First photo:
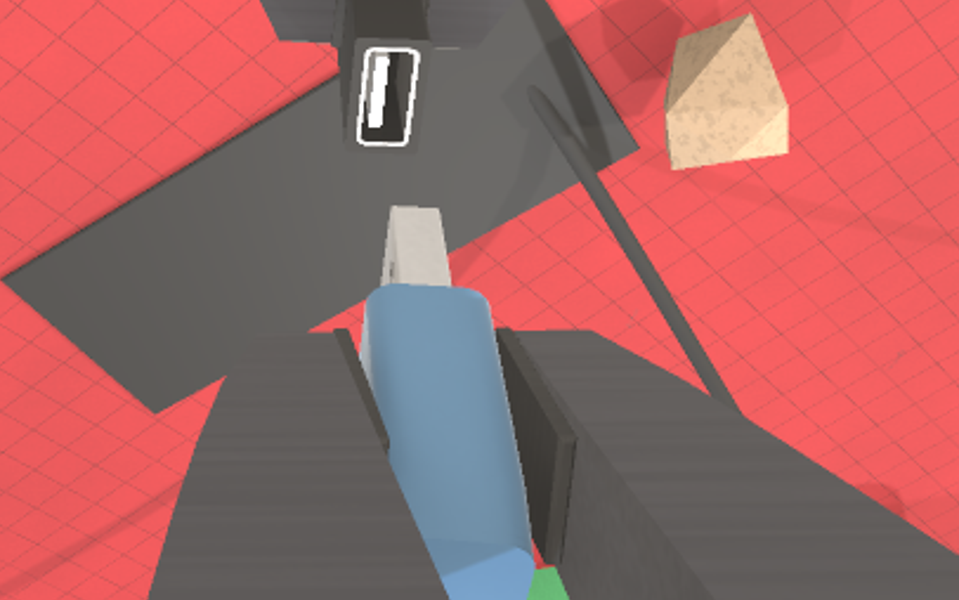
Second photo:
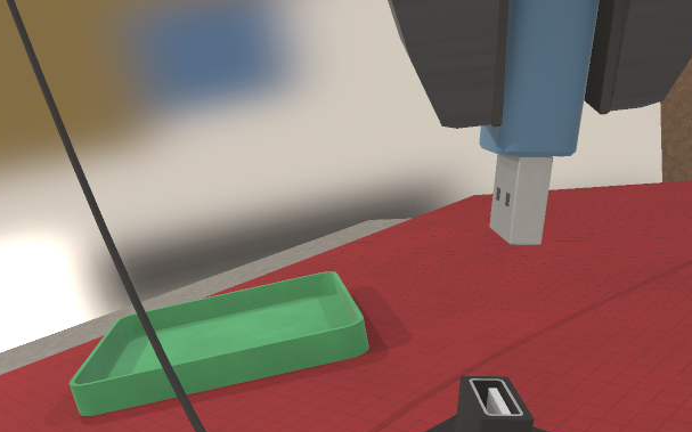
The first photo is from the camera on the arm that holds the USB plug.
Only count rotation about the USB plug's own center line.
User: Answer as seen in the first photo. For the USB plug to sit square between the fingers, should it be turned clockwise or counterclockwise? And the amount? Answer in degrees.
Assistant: clockwise, 0.9°
